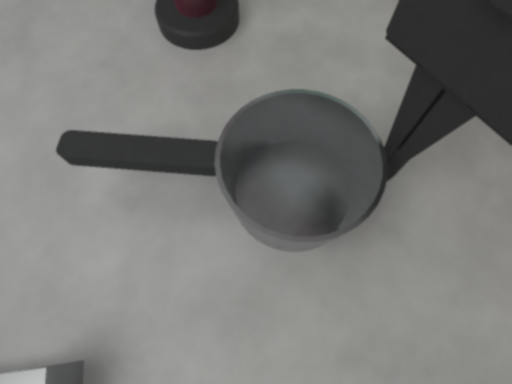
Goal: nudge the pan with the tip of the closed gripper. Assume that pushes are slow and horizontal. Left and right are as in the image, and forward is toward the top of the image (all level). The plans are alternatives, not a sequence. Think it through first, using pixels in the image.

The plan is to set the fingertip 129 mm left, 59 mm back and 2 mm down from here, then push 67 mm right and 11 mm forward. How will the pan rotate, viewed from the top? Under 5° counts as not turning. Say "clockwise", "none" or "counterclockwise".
Center of mass: [284, 179]
Path: [228, 239] to [312, 225]
Looking along the push, its line passes 37 mm right of the center of mass.
Pushing on the right turns it counterclockwise.
Answer: counterclockwise

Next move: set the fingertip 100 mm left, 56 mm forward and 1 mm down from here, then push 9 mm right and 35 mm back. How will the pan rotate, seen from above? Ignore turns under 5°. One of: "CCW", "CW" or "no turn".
Center of mass: [284, 179]
Path: [263, 117] to [274, 150]
Looking along the push, its line passes 3 mm left of the center of mass.
That leaves almost no lever to turn it.
Answer: no turn

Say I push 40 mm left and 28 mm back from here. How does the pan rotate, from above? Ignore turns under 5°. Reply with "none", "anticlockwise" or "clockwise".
Center of mass: [284, 179]
Path: [382, 170] to [339, 201]
Looking along the push, its line passes 37 mm left of the center of mass.
Pushing on the left turns it clockwise.
Answer: clockwise

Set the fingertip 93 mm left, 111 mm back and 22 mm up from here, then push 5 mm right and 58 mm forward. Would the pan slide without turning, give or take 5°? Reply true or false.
Center of mass: [284, 179]
Path: [277, 309] to [282, 224]
The line of the push goes through the center of mass.
That leaves almost no lever to turn it.
Answer: true

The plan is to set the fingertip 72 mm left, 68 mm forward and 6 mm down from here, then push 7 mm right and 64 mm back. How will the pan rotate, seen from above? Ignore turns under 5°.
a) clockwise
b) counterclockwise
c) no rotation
Center of mass: [284, 179]
Path: [292, 109] to [304, 170]
Looking along the push, its line passes 22 mm left of the center of mass.
Pushing on the left turns it clockwise.
Answer: a

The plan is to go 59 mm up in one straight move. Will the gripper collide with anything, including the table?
Path of the gripper's tip: [382, 170] to [413, 132]
Height above the table: 11 mm to 70 mm
Nothing is in the way.
Answer: No.
